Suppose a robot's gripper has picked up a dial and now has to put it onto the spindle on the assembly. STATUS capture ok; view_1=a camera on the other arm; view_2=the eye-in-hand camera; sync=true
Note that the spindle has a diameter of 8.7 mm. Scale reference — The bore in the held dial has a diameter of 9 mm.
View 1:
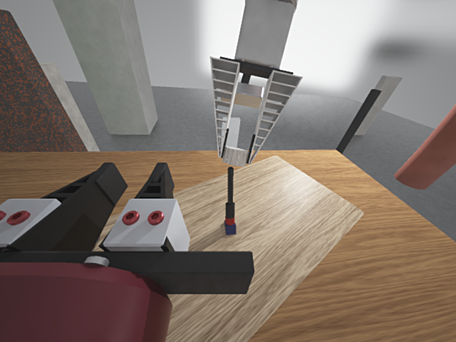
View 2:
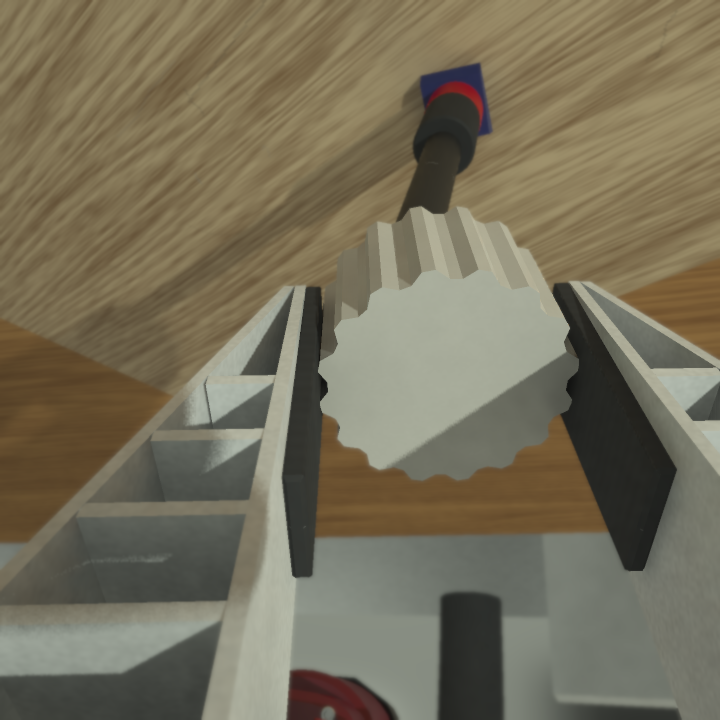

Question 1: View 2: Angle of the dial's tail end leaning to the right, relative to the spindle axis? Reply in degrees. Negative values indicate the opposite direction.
11.3
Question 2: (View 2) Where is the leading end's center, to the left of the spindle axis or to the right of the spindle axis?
Right
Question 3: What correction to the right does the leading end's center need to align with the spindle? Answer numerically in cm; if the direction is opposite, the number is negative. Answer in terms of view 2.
-0.6
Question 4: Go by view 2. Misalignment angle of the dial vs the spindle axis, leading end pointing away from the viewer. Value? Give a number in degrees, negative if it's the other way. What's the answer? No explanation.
3.3
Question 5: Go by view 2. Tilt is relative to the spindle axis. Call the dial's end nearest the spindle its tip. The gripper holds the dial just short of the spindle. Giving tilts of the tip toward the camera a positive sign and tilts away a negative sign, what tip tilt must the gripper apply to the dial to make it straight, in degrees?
+3.3°
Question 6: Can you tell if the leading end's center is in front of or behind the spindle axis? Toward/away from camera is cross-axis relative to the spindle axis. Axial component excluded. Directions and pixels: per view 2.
Behind
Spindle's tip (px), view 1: (230,167)
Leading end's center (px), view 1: (233,163)
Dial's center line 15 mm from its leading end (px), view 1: (236,153)
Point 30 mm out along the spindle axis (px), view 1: (231,146)
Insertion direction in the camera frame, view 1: [-0.01, 0.97, 0.24]
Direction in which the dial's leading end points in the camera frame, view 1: [-0.21, 0.95, 0.23]
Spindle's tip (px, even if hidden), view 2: (410,257)
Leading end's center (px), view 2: (432,309)
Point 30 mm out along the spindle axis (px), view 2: (378,360)
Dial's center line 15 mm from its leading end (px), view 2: (442,361)
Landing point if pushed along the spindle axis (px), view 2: (436,288)
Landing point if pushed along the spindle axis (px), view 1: (233,168)
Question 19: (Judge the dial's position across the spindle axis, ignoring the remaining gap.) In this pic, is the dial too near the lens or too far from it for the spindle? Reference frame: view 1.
Too near
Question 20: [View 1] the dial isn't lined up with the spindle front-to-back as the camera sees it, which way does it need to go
back, away from the camera
